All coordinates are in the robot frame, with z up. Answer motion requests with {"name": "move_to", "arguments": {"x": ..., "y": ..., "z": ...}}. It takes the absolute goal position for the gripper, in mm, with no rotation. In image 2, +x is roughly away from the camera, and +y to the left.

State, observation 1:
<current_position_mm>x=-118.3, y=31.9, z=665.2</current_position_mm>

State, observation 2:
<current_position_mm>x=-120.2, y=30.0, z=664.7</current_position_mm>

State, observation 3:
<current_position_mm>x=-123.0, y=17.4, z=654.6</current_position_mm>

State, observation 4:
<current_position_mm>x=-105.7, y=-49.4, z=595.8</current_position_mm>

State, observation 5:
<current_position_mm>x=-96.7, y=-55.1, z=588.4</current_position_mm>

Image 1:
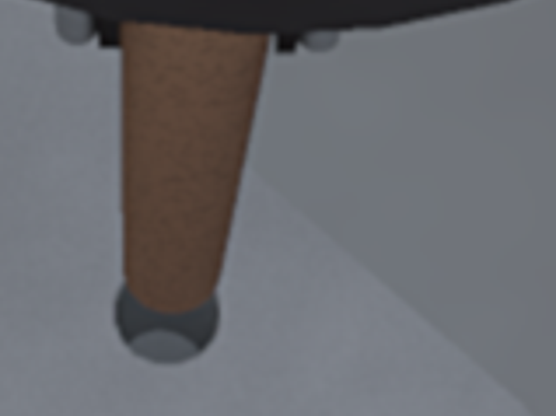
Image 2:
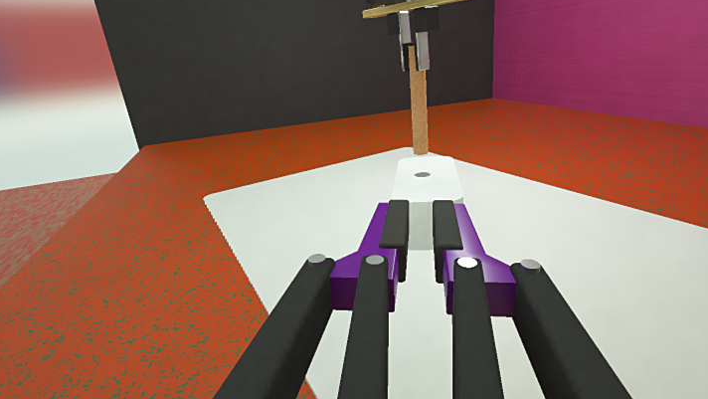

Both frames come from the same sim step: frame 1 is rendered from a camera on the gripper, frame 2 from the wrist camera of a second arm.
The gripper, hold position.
{"name": "move_to", "arguments": {"x": -96.7, "y": -55.1, "z": 588.4}}

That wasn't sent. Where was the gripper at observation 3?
x=-123.0, y=17.4, z=654.6
